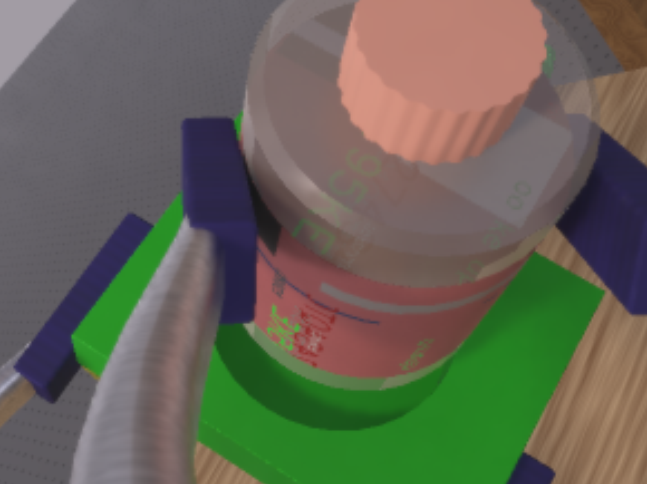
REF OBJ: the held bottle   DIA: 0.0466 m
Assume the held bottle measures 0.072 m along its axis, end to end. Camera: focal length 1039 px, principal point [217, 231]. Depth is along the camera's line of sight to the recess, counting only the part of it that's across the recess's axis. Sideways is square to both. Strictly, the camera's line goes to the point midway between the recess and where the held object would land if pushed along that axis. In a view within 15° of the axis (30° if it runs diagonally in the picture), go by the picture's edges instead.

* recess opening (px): [334, 305]
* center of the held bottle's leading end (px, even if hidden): [352, 269]
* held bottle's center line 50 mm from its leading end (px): [411, 125]
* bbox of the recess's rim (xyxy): [207, 192, 460, 430]
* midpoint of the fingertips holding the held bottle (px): [383, 156]
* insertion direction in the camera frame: [-0.04, 0.43, 0.90]
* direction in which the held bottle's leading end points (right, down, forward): [-0.04, 0.43, 0.90]
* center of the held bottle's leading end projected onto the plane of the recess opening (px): [342, 295]

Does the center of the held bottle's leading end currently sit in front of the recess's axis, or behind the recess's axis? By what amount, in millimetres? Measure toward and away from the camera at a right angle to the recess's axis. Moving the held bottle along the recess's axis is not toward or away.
behind, 2.6 mm

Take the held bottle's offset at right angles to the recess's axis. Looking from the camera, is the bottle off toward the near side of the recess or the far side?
Far side

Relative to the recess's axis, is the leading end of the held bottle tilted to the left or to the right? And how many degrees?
left, 0.1°
